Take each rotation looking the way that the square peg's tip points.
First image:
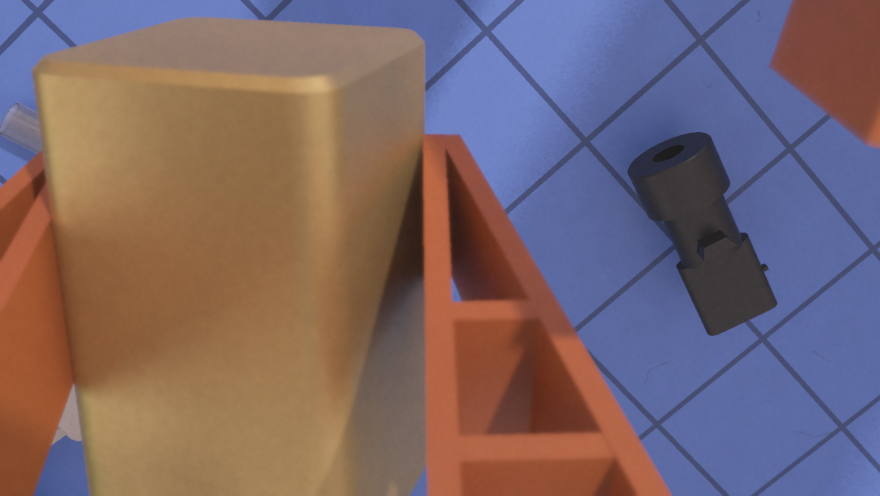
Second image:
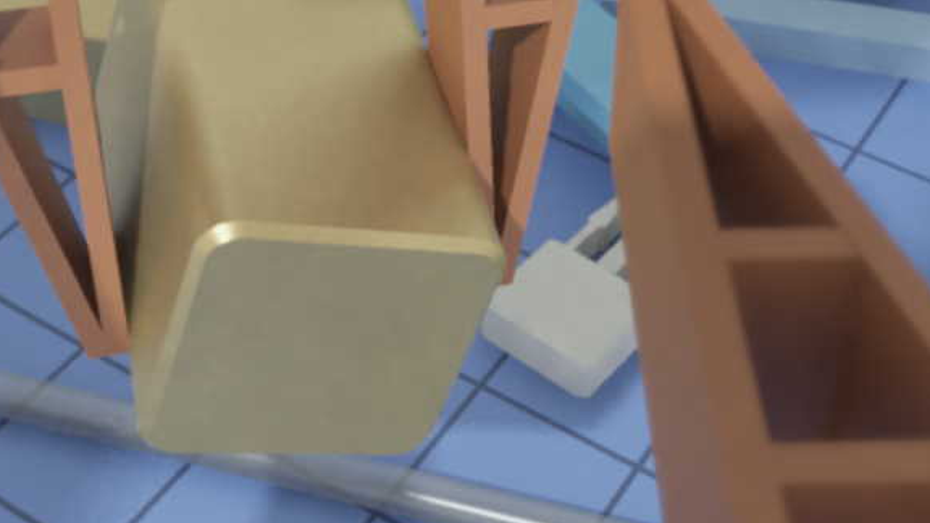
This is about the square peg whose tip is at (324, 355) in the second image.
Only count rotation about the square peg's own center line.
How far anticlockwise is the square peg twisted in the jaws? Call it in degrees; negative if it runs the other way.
18
